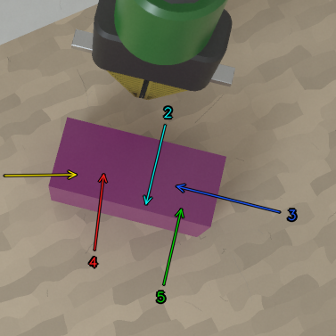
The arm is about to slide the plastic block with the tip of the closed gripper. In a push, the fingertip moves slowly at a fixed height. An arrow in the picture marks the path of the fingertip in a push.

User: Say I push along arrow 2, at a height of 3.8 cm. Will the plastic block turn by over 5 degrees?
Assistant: Yes.
